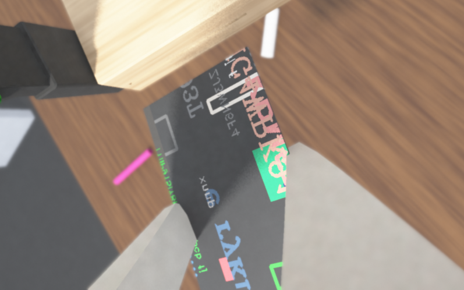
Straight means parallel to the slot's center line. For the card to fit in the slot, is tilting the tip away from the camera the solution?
No

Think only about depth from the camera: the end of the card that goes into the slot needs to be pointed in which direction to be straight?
Toward the camera

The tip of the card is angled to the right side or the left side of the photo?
It is angled to the right side.

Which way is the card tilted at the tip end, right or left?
Right

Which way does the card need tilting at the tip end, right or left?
Left

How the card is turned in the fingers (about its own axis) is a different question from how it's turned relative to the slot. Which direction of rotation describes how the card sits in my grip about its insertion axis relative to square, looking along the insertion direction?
Counterclockwise

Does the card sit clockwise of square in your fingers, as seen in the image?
No

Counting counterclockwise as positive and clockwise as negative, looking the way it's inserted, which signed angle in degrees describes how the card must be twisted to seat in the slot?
-13°

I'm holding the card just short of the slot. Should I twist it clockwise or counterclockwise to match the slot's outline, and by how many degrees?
Clockwise, 13 degrees.

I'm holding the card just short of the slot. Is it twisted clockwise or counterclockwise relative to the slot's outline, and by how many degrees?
Counterclockwise, 13 degrees.

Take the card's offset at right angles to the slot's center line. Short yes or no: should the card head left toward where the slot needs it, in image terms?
No

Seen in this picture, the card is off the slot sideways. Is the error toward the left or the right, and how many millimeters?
Toward the left, 3.2 mm
